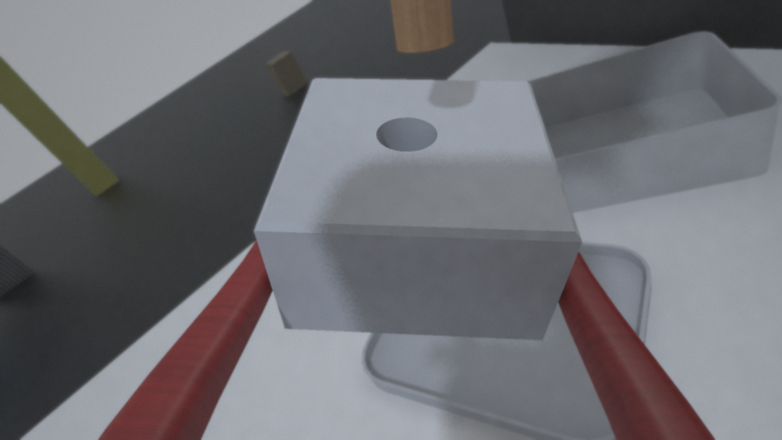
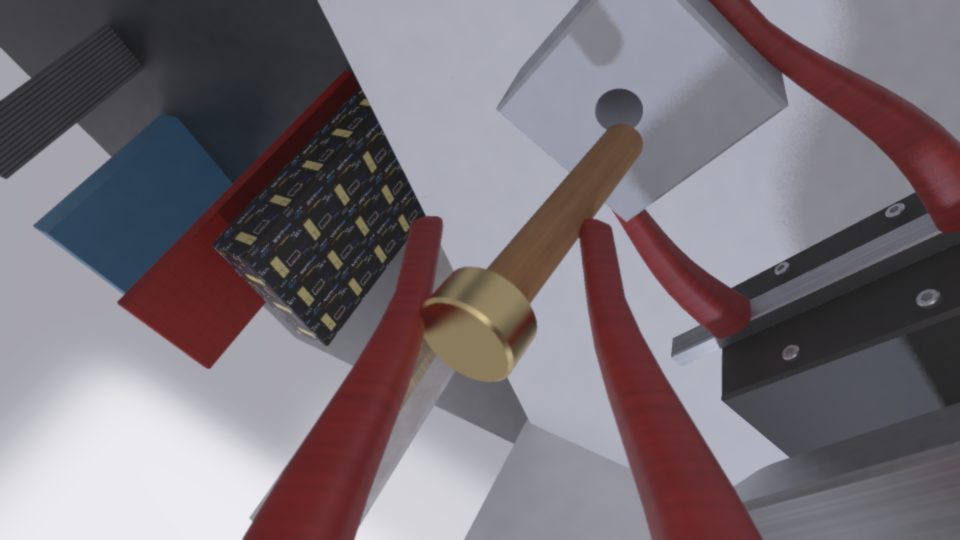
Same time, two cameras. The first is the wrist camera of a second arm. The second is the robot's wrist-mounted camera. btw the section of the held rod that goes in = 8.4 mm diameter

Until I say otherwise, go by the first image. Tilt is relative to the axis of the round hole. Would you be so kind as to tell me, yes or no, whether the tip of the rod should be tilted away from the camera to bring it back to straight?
Yes
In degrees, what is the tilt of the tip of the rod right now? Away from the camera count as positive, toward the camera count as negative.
-11°
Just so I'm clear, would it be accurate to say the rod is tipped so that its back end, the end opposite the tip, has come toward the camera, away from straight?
No
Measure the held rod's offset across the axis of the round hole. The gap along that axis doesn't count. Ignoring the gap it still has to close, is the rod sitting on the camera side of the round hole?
Yes
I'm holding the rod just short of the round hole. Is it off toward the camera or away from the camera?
It's off toward the camera.
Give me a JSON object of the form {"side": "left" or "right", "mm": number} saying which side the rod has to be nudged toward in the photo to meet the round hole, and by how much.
{"side": "left", "mm": 3}
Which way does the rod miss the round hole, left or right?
right
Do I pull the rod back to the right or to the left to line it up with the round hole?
left
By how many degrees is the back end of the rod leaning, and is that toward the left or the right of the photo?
8°, toward the left.
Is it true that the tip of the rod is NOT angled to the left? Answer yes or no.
yes
